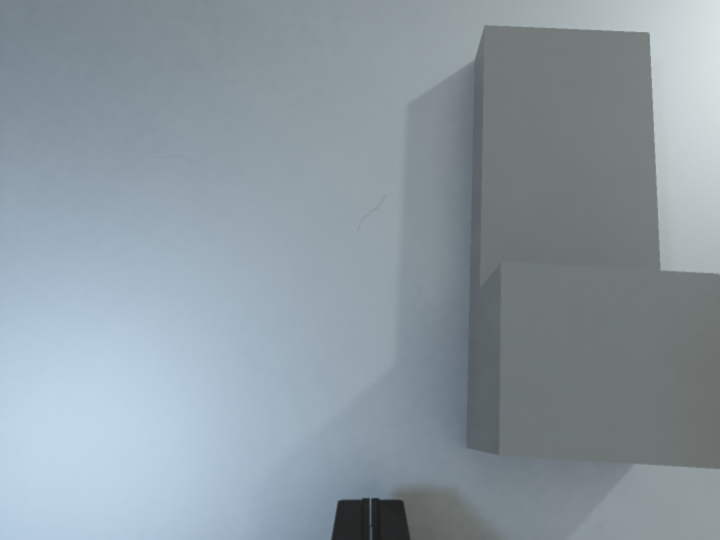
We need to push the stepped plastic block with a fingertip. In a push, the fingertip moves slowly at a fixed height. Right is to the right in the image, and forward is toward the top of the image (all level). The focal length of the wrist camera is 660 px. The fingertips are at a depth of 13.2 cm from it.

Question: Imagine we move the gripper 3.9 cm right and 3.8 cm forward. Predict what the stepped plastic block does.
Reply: It slides, and turns counterclockwise by about 20° (seen from above).
